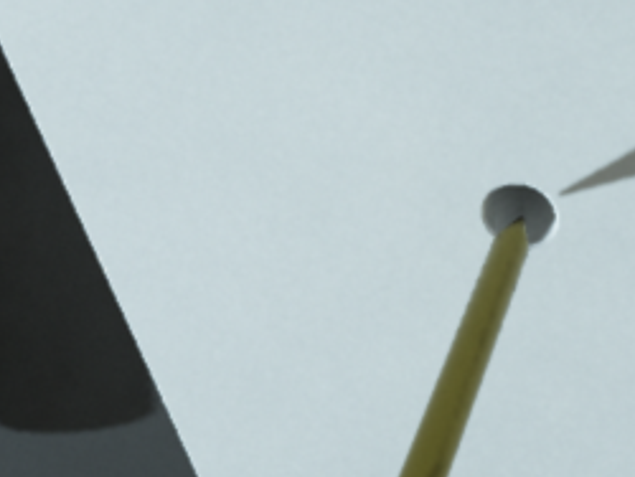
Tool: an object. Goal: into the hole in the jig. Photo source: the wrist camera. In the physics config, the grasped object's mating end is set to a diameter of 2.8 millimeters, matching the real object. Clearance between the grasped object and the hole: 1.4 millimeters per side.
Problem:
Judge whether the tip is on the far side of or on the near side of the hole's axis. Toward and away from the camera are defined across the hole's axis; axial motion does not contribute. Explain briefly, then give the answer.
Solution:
Tip at (521, 218), hole at (519, 216)
Gap along the axis ≈ 1.5 mm
Pushed straight in, it lands at (524, 207)
Its miss has a component of 9.5 px to the near side
Scale that way ≈ 10.94 px/mm
Offset = 9.5 / 10.94 = 0.9 mm
Answer: near side
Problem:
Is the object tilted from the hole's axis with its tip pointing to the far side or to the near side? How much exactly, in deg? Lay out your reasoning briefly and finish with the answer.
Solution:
Tip at (521, 218)
20 mm back along its center line: (461, 376)
If it were straight, that would be at (477, 390)
The difference has a component of 7.2 px to the near side
At about 12.33 px/mm, that's 7.2 / 12.33 = 0.6 mm
Its rear end leans asin(0.6 / 20) = 2° that way, so its tip points to the far side
Answer: far side, 2°
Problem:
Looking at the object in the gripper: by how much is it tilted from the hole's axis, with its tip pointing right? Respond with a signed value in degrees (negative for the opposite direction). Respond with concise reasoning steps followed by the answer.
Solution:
Tip at (521, 218)
20 mm back along its center line: (461, 376)
If it were straight, that would be at (477, 390)
The difference has a component of 18.9 px left
At about 15.76 px/mm, that's 18.9 / 15.76 = 1.2 mm
Its rear end leans asin(1.2 / 20) = 3° that way, so its tip points right
Answer: 3
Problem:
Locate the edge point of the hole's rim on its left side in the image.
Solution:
(484, 206)
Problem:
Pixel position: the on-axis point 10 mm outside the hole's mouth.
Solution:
(499, 293)
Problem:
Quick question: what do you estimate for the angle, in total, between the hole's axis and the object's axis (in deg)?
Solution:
4°
